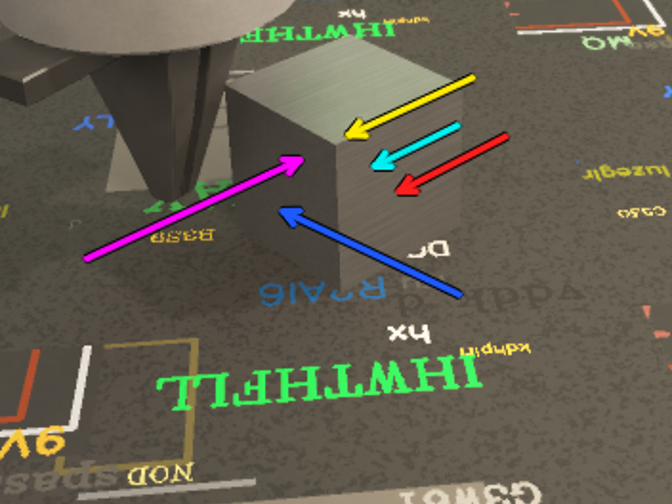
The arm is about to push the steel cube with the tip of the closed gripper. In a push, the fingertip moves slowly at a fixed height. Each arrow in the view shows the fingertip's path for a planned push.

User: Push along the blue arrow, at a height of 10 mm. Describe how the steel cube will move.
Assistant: It slides, and turns clockwise by about 50° (seen from above).
